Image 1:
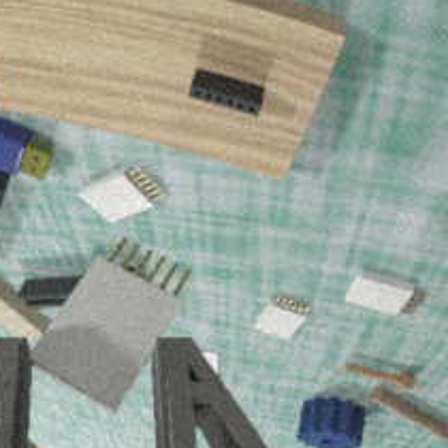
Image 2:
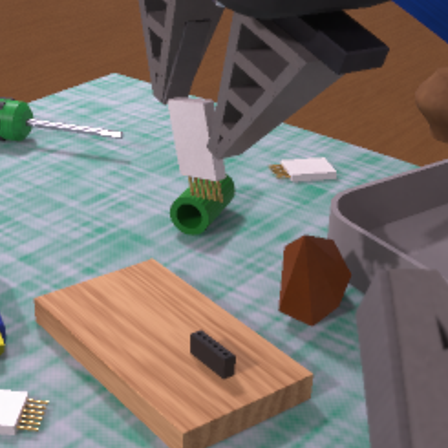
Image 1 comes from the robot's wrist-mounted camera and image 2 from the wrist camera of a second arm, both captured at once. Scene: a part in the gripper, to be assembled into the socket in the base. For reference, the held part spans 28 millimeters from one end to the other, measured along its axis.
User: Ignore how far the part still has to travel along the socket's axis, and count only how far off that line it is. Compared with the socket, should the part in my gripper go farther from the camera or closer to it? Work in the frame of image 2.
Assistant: It should go closer to the camera.

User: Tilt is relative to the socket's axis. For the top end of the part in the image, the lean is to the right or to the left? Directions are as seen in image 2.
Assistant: left

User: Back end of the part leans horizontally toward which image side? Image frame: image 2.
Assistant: Left

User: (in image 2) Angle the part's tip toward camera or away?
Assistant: away

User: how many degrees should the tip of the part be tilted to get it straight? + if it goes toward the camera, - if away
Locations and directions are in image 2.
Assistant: -9°

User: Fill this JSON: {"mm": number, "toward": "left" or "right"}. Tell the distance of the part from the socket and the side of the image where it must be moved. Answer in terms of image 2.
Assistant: {"mm": 4, "toward": "right"}

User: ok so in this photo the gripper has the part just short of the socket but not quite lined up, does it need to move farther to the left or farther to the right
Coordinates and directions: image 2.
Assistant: farther to the right
